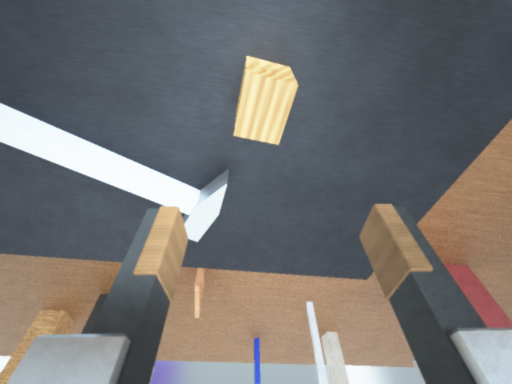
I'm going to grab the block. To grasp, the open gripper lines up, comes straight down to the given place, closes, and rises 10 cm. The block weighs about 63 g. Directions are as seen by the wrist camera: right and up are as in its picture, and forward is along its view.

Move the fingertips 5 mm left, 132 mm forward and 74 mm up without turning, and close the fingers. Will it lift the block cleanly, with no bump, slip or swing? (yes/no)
no

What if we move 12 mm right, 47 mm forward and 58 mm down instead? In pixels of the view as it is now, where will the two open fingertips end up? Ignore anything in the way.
(225, 302) and (350, 300)

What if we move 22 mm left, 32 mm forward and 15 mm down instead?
(163, 242) and (303, 240)

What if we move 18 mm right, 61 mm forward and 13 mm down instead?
(235, 230) and (350, 229)

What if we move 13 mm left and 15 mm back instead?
(138, 228) and (348, 226)
